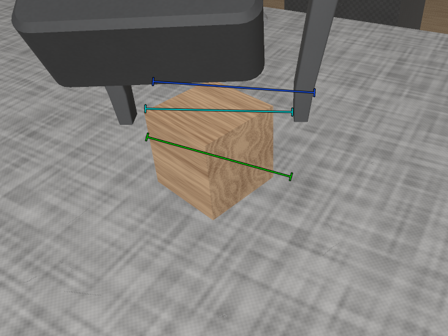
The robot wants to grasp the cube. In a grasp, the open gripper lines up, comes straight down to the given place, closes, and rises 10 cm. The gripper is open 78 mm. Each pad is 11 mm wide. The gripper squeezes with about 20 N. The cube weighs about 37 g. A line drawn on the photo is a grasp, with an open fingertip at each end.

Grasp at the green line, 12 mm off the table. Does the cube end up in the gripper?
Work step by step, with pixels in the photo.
Open fingertips: (147, 137) and (290, 176)
Way in: clear.
The fingers overlap it by 27 mm from their tips.
Width at the pads: 43 mm
Once gripped, the pads press on it about 15° from head-on.
Weight: about 37 g
Center of mass: (212, 145), 3 mm horizontally from the middle of where it's gripped
The pads can hold that.
Answer: Yes.
